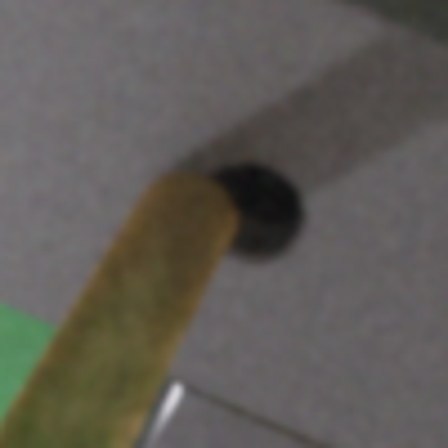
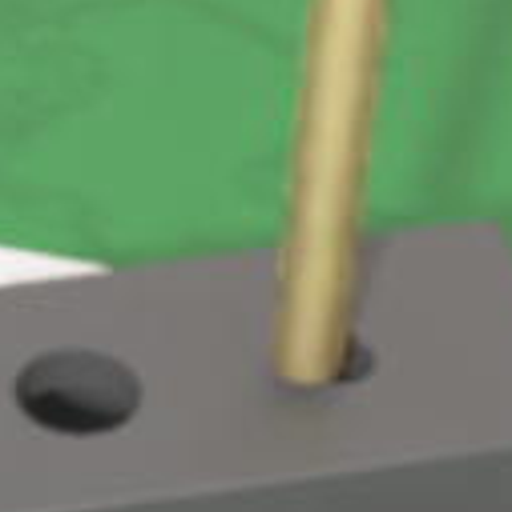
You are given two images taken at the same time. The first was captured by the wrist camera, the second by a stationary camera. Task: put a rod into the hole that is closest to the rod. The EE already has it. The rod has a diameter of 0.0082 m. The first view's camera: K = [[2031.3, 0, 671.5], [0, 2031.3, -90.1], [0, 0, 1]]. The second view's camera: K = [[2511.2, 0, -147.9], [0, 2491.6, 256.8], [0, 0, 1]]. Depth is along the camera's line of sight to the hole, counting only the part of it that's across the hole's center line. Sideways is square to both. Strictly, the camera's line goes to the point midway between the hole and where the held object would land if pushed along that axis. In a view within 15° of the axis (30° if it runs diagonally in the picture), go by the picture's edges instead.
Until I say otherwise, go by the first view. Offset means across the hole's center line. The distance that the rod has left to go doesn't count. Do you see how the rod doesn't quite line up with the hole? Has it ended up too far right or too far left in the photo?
It's ended up too far left.

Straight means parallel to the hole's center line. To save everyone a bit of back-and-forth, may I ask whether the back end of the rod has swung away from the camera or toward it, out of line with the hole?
Toward
